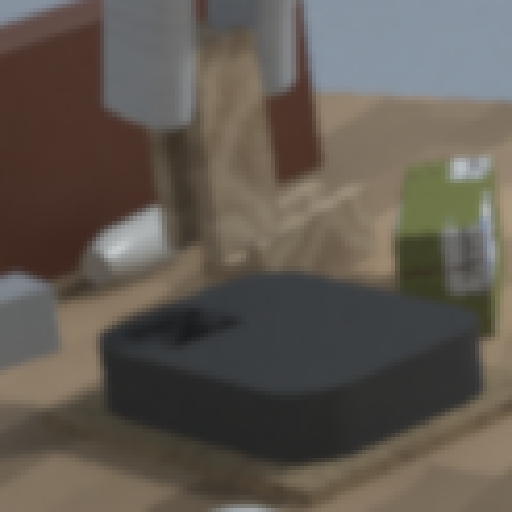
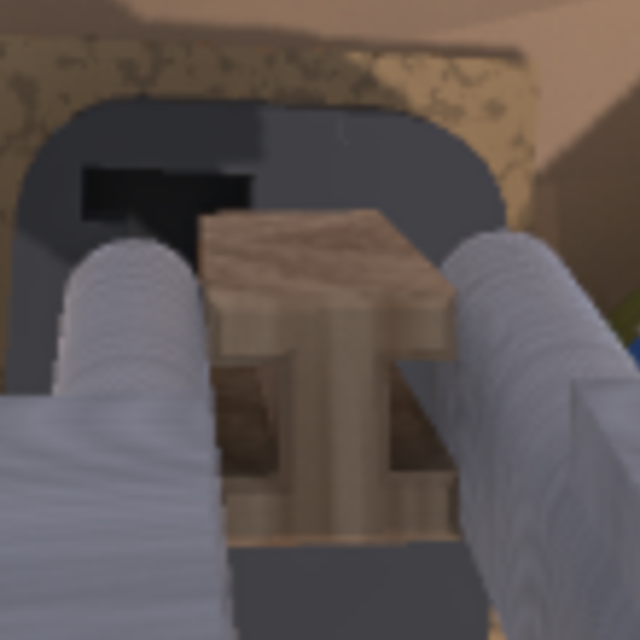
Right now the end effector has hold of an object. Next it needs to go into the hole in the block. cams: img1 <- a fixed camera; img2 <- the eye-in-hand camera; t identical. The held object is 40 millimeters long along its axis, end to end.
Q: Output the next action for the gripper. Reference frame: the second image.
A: Twist the object 4° clockwise, as seen from its tail end. Shift the object 0.0106 m left and 0.0017 m up in the image. Then push it straight in.
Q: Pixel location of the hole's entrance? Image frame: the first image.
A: (183, 327)
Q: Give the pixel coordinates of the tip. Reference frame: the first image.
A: (224, 241)
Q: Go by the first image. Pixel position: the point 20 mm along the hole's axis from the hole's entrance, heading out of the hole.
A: (168, 223)
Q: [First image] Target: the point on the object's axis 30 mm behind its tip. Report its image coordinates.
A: (201, 85)
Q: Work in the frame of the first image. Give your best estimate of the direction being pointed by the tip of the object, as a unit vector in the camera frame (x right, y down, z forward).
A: [0.08, 0.97, 0.24]
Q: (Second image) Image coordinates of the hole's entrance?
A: (164, 256)
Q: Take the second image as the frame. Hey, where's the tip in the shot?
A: (290, 300)
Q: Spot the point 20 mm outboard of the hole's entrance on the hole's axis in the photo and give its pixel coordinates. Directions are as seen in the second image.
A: (164, 295)
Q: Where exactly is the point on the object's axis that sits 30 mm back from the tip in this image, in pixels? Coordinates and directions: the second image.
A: (321, 383)
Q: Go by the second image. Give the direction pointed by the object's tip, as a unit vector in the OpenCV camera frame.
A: [-0.02, 0.02, 1.00]
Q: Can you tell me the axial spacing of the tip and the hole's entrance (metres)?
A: 0.0134 m
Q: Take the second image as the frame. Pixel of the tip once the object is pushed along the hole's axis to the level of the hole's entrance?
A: (279, 273)
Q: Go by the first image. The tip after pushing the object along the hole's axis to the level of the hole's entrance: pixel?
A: (233, 310)
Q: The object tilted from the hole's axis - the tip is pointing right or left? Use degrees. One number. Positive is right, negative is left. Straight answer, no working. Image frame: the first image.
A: 1
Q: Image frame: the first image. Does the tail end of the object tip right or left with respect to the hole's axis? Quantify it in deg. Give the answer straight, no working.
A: left, 1°
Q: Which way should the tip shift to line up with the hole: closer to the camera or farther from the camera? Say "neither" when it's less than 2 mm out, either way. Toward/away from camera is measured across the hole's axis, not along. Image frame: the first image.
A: closer
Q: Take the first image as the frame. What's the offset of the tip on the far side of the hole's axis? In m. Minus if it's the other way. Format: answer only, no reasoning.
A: 0.0053
